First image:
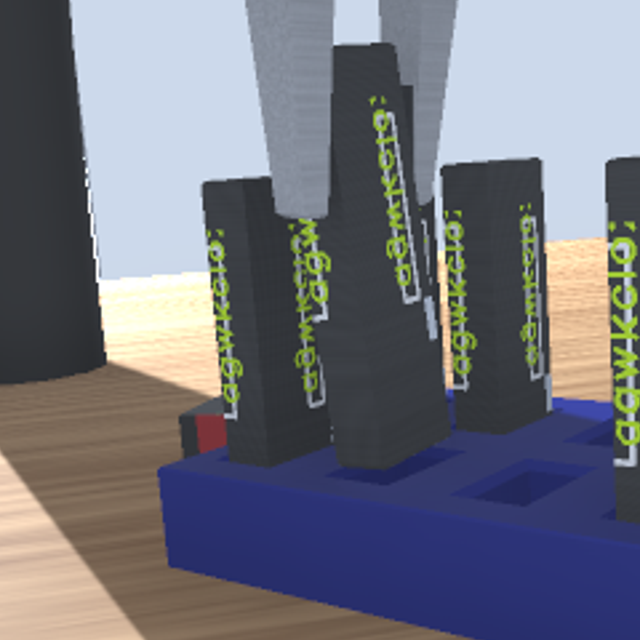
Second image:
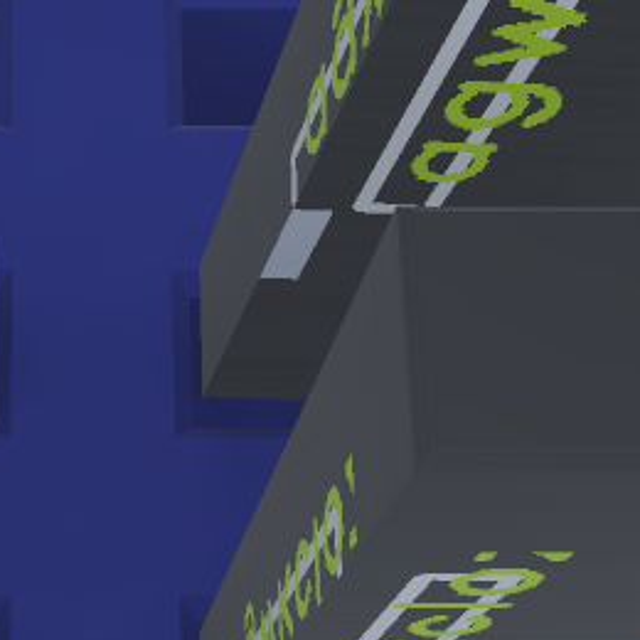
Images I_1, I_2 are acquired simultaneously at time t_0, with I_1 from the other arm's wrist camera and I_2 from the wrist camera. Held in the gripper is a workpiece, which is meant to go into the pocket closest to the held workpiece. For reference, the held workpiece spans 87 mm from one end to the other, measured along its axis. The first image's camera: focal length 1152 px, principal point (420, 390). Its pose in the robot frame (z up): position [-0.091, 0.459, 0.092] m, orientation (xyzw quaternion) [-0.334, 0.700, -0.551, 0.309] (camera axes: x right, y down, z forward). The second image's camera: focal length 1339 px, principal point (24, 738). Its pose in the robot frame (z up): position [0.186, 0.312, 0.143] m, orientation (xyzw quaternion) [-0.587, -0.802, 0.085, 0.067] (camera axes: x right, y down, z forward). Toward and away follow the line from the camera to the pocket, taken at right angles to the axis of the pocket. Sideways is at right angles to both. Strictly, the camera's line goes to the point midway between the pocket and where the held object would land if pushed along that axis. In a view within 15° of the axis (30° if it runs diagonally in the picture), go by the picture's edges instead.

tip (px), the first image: (396, 452)
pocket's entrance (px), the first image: (396, 463)
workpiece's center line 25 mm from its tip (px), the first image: (379, 342)
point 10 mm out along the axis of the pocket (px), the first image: (393, 419)
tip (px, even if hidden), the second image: (328, 339)
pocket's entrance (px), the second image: (325, 352)
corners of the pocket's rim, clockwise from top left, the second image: (191, 287), (452, 288), (462, 419), (195, 419)
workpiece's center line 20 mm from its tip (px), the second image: (400, 226)
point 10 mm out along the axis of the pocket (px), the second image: (351, 297)
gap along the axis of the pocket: 2 mm
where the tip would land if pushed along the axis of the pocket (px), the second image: (322, 351)
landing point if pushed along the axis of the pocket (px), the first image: (397, 463)
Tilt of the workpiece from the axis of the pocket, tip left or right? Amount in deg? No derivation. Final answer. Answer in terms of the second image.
4.4° left
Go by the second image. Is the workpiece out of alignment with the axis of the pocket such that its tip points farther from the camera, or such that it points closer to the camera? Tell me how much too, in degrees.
1.5° farther
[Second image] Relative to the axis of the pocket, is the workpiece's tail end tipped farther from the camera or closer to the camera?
closer
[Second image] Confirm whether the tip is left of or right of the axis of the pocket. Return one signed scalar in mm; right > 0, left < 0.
0
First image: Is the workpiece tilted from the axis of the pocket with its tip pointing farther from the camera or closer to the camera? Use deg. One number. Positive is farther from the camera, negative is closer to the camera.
0.6
